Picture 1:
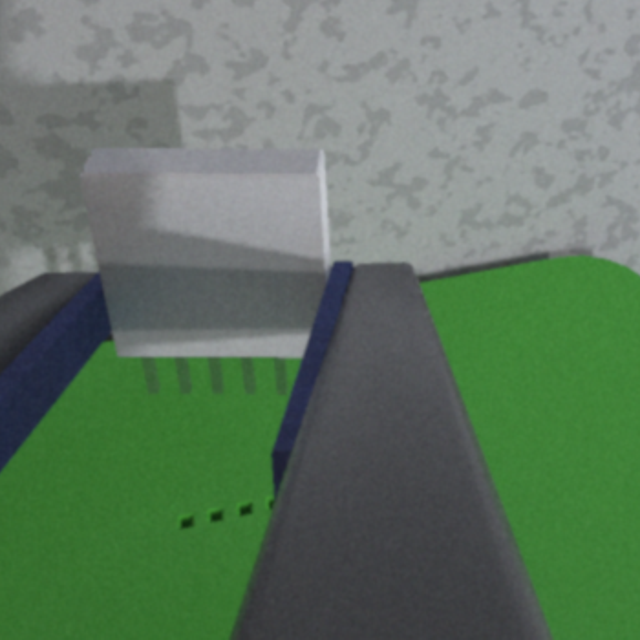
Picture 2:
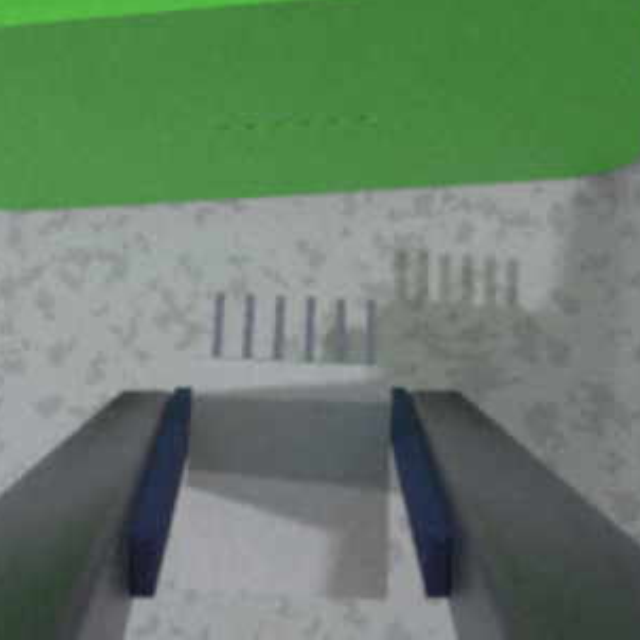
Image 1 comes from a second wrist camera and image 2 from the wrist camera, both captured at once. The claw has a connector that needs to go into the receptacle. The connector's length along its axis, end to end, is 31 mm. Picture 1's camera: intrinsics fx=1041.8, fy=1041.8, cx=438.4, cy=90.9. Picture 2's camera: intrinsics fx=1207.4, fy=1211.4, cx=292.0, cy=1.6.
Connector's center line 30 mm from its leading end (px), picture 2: (282, 583)
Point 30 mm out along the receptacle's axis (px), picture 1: (221, 333)
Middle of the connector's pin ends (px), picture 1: (234, 390)
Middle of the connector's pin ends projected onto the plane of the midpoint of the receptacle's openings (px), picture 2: (295, 124)
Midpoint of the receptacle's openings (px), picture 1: (259, 505)
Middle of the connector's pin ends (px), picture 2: (296, 296)
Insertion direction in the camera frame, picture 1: [0.04, 0.82, 0.57]
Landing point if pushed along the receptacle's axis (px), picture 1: (260, 505)
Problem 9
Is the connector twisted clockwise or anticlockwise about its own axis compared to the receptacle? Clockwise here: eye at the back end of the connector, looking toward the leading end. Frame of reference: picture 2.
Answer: Clockwise
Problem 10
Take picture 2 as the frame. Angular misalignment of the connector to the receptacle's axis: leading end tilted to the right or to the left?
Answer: Right
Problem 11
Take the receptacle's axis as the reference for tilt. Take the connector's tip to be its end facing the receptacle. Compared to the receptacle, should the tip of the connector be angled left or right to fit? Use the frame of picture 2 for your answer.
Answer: Left.
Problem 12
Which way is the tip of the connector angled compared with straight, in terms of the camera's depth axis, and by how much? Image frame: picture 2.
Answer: Toward the camera, 2°
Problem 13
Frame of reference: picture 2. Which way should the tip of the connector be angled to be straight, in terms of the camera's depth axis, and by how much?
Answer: Away from the camera, 2°
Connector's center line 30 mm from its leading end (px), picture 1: (204, 169)
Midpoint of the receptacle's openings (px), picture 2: (296, 124)
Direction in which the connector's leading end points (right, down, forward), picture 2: [0.05, -0.92, 0.38]
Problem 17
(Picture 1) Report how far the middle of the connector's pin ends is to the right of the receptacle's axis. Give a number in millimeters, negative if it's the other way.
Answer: 0.0
